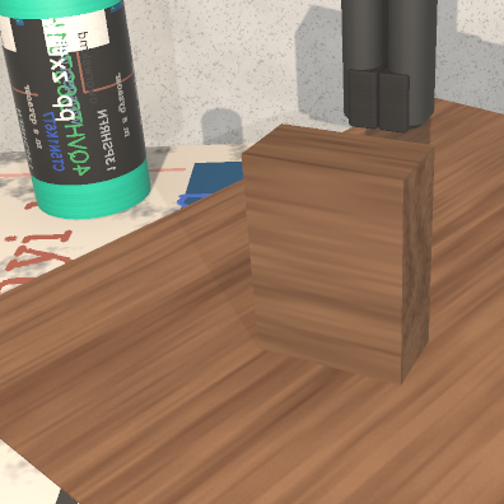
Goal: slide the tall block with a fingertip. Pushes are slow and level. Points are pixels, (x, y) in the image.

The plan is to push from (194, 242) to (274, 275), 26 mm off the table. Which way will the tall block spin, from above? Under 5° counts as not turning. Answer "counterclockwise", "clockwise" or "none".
counterclockwise
